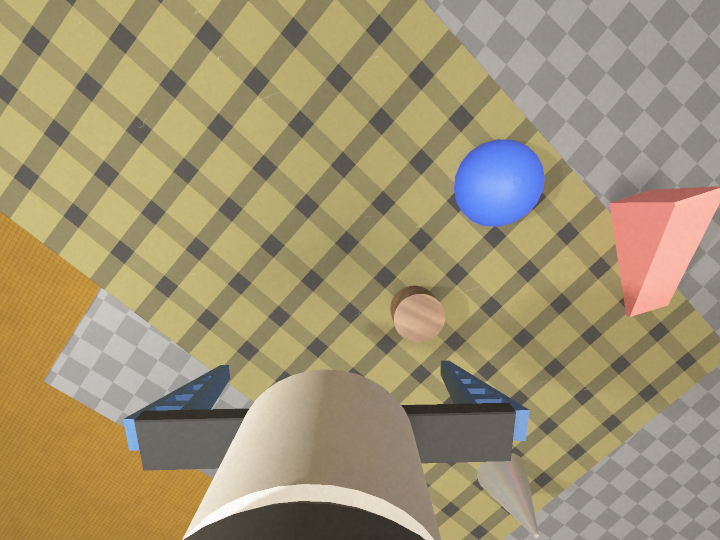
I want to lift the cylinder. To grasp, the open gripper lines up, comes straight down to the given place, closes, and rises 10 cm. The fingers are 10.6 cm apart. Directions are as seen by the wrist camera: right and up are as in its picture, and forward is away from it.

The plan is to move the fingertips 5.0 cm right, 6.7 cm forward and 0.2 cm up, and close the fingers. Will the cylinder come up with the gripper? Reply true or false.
false

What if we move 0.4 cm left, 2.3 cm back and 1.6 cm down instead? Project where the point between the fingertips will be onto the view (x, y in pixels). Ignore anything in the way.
(323, 424)
